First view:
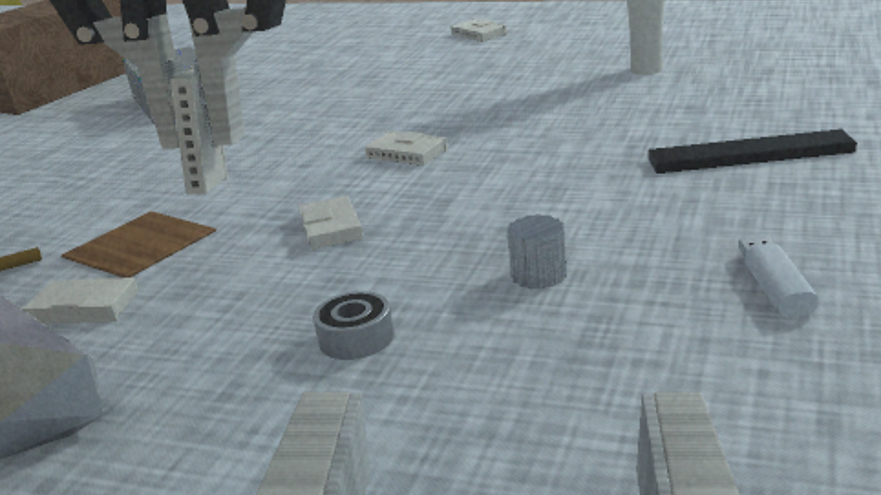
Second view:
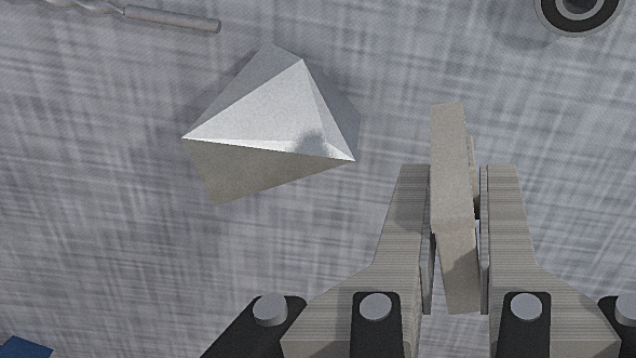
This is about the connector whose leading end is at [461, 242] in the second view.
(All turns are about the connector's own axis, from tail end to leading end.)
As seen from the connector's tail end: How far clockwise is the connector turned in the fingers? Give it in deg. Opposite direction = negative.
-4
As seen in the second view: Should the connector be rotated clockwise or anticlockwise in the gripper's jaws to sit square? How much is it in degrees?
4° clockwise
